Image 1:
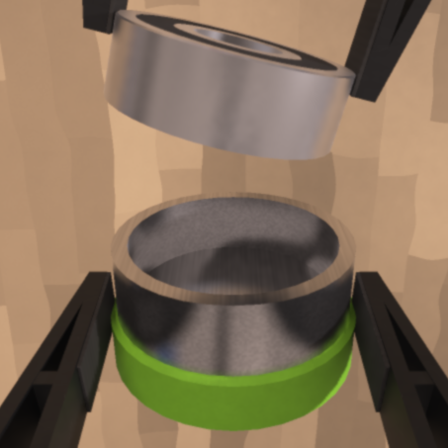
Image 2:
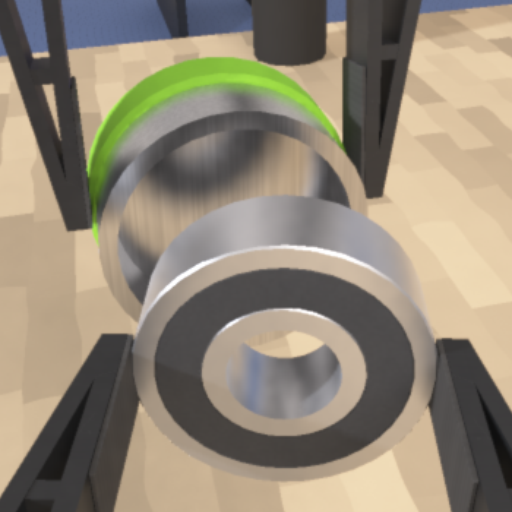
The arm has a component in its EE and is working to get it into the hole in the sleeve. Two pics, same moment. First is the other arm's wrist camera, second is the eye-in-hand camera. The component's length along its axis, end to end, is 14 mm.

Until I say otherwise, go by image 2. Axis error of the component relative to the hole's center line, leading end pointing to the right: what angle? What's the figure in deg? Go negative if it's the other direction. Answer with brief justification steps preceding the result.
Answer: Leading end at (284, 317)
10 mm back along its center line: (284, 357)
If it were straight, that would be at (300, 355)
The difference has a component of 15.7 px to the left
At about 6.64 px/mm, that's 15.7 / 6.64 = 2.4 mm
Its rear end leans asin(2.4 / 10) = 14° that way, so its leading end points to the right
=> 14
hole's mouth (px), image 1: (233, 237)
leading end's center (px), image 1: (220, 116)
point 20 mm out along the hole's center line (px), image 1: (233, 148)
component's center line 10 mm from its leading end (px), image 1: (232, 64)
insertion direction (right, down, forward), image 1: [0.00, 0.91, 0.41]
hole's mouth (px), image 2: (238, 240)
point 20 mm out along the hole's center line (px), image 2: (260, 298)
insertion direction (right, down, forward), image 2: [-0.22, -0.49, 0.85]
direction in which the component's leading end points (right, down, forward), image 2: [0.02, -0.51, 0.86]
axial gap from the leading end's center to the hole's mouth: 26.6 mm
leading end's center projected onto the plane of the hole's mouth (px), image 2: (251, 236)
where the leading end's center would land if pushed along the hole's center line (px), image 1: (221, 238)
